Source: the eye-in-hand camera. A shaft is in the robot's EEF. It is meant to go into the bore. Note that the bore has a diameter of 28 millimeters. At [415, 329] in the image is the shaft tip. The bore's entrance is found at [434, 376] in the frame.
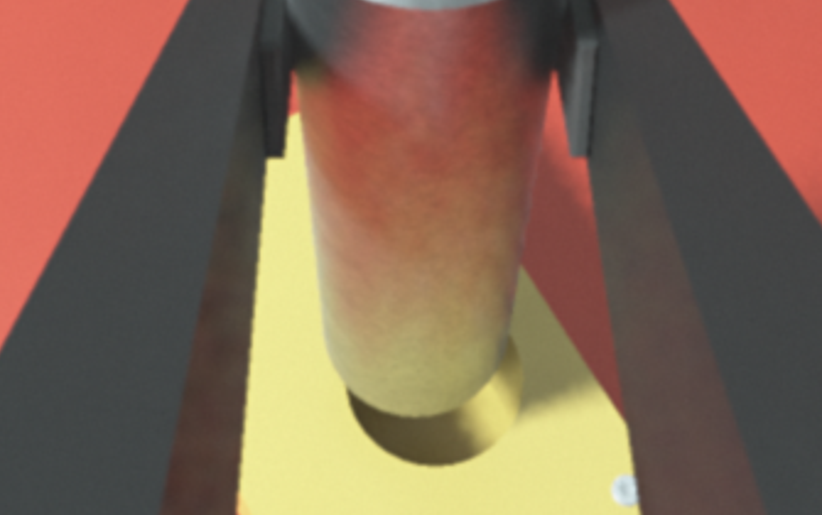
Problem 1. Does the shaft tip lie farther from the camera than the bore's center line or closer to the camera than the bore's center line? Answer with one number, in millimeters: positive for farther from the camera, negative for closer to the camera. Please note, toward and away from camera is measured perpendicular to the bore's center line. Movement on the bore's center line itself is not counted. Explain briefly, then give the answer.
Lower end at [415, 329], bore at [434, 376]
Gap along the axis ≈ 13.3 mm
Pushed straight in, it lands at [414, 360]
Its miss has a component of 15.1 px farther from the camera
Scale that way ≈ 6.22 px/mm
Offset = 15.1 / 6.22 = 2.4 mm
So: +2.4
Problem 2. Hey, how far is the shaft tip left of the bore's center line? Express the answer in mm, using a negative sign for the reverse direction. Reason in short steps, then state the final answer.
Lower end at [415, 329], bore at [434, 376]
Gap along the axis ≈ 13.3 mm
Pushed straight in, it lands at [414, 360]
Its miss has a component of 20.3 px left
Scale that way ≈ 6.37 px/mm
Offset = 20.3 / 6.37 = 3.2 mm
So: +3.2
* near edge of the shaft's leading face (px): [411, 406]
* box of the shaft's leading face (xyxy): [337, 256, 493, 406]
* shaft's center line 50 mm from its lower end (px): [420, 177]
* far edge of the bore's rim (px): [437, 292]
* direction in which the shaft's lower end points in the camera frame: [0.00, 0.58, 0.82]
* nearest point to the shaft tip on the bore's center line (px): [435, 345]
